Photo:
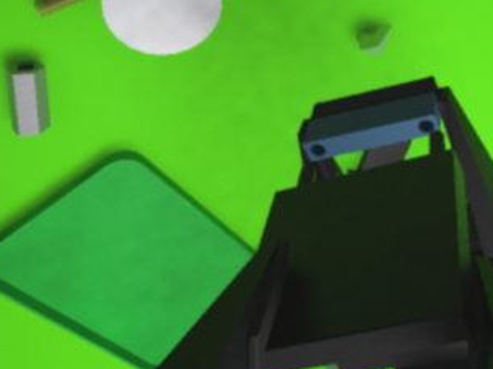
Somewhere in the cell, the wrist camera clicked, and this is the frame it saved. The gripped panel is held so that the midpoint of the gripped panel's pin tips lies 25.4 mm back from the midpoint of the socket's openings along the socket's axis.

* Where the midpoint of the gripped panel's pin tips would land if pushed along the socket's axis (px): [378, 96]
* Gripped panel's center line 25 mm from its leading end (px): [362, 223]

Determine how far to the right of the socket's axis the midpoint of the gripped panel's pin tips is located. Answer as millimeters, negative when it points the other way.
0.7

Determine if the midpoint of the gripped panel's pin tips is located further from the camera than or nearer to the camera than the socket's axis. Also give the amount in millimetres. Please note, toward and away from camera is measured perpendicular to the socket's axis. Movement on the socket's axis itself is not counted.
18.7 mm nearer

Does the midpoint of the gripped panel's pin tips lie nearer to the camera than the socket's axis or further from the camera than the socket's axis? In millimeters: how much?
18.7 mm nearer

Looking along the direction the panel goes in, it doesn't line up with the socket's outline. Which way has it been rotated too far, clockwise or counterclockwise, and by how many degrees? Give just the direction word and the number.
counterclockwise 2

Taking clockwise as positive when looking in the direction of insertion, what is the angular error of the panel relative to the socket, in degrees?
-2°

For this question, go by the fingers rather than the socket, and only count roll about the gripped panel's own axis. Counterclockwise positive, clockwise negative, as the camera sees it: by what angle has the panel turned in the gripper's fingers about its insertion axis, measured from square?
25°

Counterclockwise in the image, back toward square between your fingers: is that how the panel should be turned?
No
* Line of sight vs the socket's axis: 43°
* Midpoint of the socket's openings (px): [371, 138]

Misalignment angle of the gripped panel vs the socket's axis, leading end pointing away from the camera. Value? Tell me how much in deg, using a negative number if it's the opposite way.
0
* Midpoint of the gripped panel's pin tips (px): [371, 151]
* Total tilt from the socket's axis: 0°
